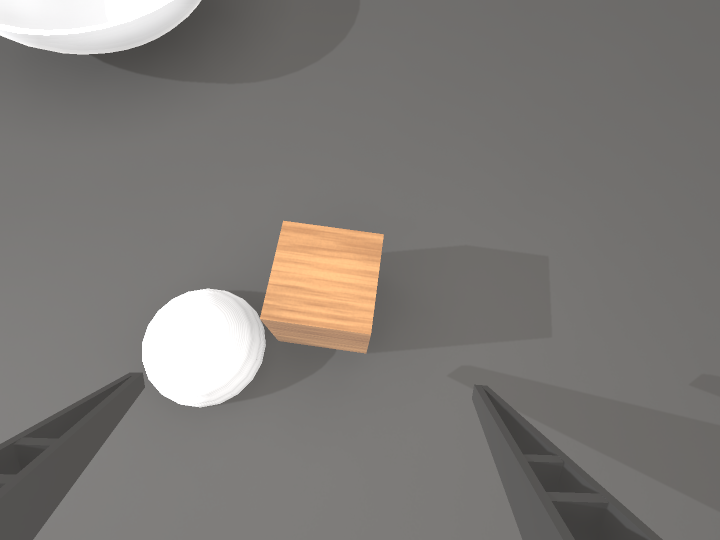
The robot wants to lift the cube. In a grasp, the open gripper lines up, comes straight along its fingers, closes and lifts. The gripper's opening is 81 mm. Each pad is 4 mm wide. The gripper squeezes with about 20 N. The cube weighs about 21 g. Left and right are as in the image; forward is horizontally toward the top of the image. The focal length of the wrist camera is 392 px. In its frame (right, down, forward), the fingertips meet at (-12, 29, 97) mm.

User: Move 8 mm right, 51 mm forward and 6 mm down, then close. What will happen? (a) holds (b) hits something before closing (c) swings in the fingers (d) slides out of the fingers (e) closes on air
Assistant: e
